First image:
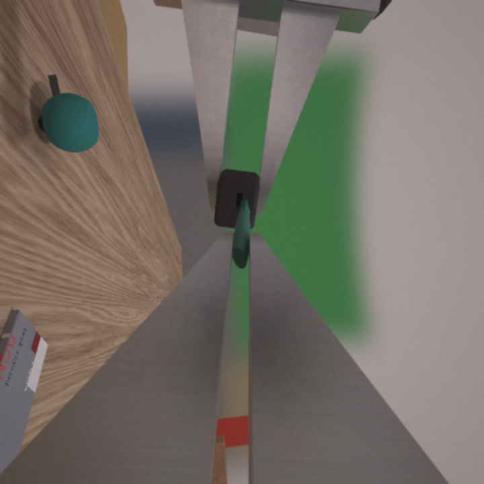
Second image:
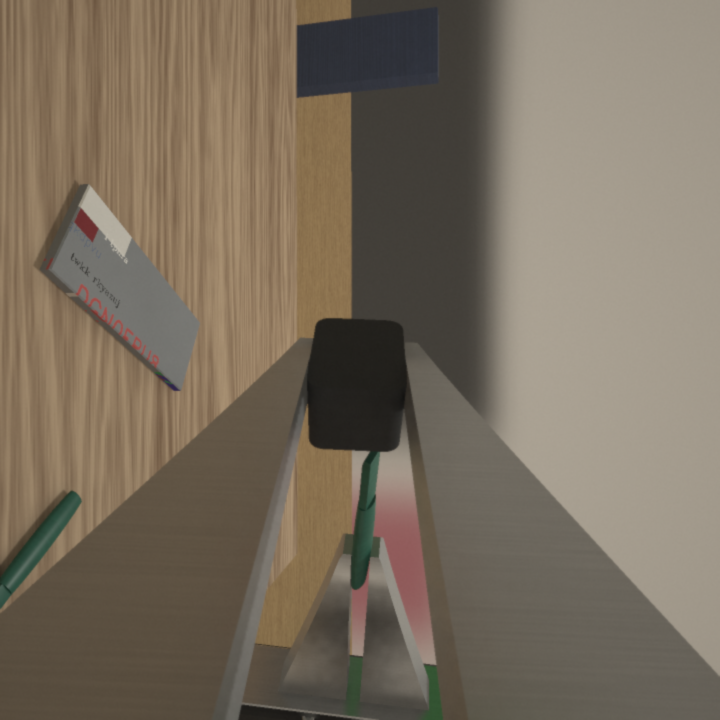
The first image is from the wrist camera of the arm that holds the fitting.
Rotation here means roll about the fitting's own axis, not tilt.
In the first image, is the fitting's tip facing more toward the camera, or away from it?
Away

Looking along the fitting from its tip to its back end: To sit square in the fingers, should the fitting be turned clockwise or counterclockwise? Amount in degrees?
Counterclockwise, 20 degrees
